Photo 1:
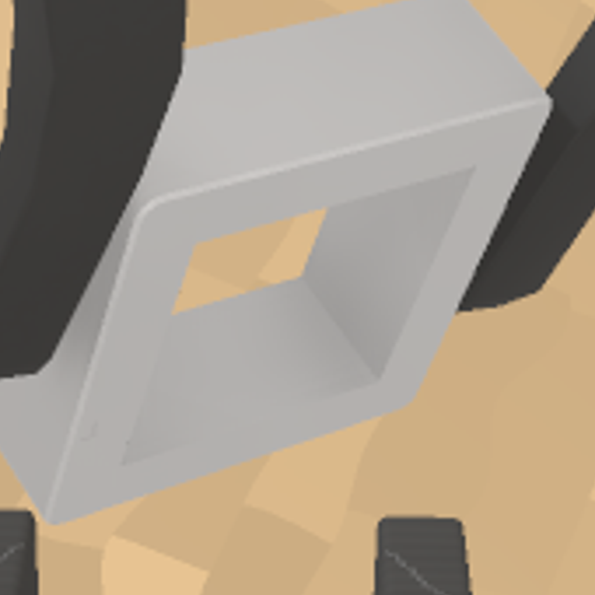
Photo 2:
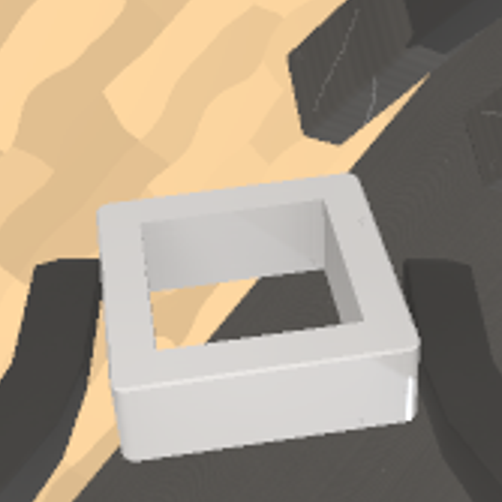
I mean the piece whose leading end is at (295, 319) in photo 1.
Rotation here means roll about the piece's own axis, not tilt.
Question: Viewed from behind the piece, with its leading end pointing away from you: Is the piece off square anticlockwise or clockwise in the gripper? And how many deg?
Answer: clockwise, 8.5°
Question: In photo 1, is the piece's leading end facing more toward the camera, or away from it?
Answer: toward
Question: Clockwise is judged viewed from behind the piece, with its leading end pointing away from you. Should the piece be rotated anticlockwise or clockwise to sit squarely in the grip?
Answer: anticlockwise
